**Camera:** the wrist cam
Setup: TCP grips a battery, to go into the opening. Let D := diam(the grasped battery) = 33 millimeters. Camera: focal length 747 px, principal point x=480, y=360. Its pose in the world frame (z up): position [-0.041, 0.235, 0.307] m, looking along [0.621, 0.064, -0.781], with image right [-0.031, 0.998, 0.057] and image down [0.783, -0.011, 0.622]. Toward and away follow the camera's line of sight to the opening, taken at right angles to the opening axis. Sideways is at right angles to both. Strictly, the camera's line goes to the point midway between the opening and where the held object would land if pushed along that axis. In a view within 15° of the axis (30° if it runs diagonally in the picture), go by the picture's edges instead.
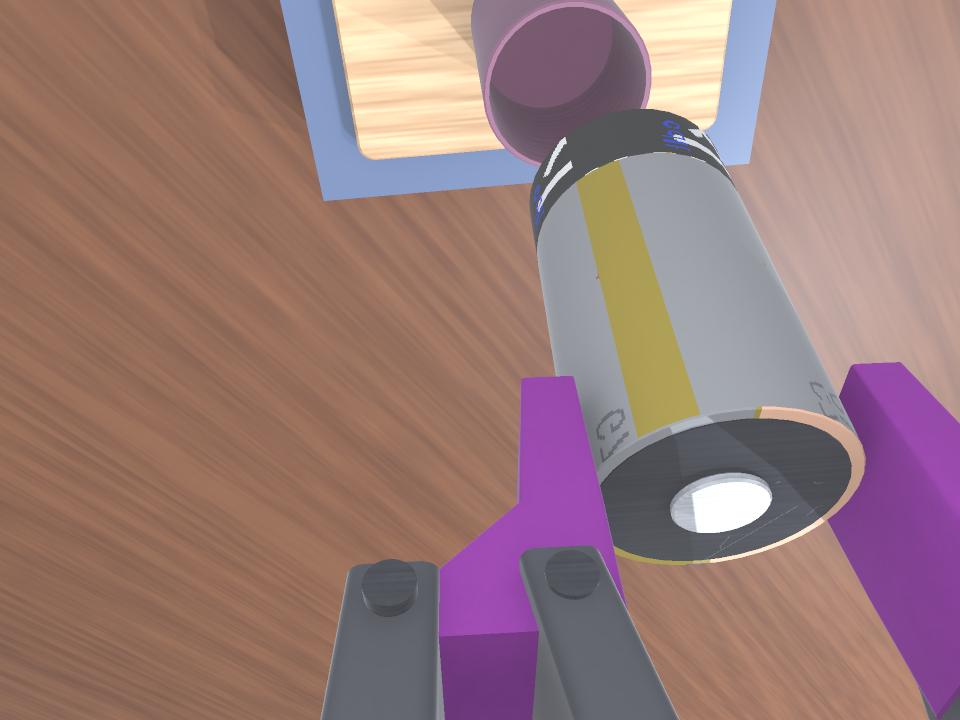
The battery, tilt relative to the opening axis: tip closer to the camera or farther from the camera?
Closer
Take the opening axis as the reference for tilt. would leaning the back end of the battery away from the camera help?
no
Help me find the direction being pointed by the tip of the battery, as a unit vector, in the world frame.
[-0.15, 0.00, -0.99]
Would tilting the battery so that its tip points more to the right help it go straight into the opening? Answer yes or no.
no
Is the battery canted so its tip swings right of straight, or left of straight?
Right
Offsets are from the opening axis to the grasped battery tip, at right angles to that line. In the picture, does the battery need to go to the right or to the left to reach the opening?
It needs to go to the left.
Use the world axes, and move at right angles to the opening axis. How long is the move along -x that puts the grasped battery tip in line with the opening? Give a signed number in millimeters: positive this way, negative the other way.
3
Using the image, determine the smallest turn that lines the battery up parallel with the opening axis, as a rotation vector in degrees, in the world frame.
[0, -8, 0]
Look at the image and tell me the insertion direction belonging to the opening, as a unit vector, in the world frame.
[0.00, 0.00, -1.00]
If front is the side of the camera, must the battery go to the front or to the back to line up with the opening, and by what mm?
To the front, 4 mm.
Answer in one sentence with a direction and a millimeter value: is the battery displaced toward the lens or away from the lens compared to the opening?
It is displaced 4 mm away from the lens.
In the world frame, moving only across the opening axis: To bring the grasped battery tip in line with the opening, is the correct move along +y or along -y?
-y
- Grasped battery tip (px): x=624, y=196
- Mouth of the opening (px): x=567, y=91
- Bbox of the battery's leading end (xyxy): [529, 107, 721, 269]
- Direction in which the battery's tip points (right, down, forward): [-0.05, -0.73, 0.68]
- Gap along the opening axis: 45 mm
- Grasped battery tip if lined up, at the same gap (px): x=607, y=182
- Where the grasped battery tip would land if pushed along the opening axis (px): x=581, y=103
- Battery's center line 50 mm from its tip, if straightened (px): x=710, y=383
